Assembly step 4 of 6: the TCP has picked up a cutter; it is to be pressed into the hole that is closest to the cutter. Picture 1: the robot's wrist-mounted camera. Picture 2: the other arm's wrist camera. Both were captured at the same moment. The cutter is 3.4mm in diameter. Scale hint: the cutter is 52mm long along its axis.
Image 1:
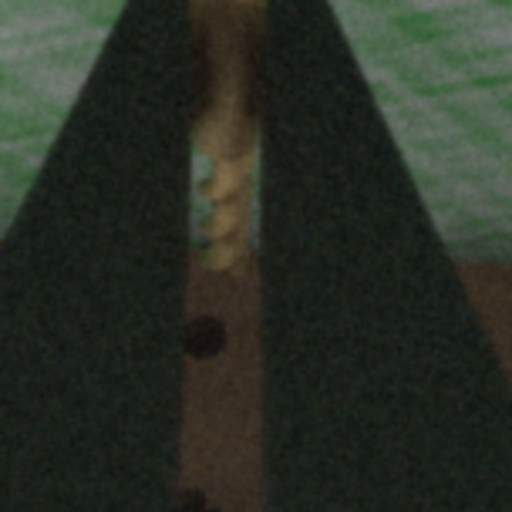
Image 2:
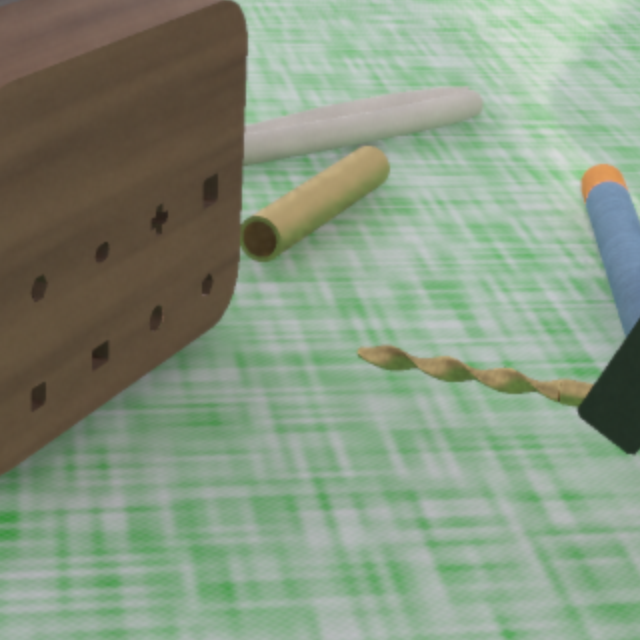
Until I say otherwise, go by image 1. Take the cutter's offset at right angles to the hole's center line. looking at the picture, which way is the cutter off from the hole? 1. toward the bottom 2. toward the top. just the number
1
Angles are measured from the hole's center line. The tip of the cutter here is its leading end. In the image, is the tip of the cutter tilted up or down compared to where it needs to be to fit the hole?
up
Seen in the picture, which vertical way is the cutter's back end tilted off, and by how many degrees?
Down, 2°
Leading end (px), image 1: [223, 262]
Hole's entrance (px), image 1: [204, 336]
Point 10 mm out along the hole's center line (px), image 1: [204, 306]
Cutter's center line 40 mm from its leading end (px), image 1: [227, 62]
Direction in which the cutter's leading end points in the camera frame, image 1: [-0.02, 0.35, 0.94]
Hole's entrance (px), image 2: [156, 318]
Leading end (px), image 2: [361, 352]
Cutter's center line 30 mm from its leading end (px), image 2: [569, 392]
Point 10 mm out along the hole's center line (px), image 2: [216, 333]
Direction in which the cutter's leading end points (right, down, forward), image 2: [-0.91, -0.12, 0.40]
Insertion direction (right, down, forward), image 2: [-0.91, -0.16, 0.38]
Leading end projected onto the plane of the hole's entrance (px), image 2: [151, 302]
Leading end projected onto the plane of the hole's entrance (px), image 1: [222, 373]
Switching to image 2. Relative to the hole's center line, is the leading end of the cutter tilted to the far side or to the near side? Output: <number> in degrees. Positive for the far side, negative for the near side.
+1
